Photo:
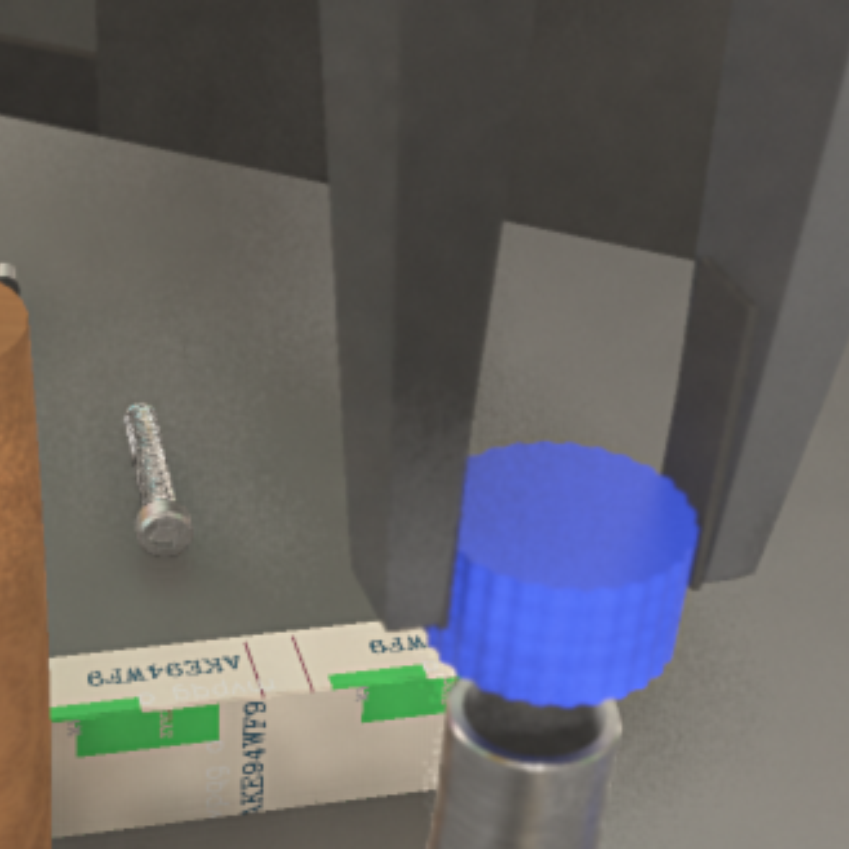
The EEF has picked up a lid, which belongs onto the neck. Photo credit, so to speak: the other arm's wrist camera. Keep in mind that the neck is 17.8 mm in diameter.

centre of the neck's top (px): (534, 709)
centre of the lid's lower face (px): (547, 625)
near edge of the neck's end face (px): (525, 766)
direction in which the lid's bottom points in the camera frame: [-0.03, 0.75, 0.66]
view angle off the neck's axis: 51°
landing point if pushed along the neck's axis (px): (534, 709)

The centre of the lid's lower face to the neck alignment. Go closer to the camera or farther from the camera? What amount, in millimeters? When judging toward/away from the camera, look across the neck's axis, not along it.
0.0 mm

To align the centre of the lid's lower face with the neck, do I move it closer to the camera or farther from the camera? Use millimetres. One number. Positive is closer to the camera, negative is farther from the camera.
0.0
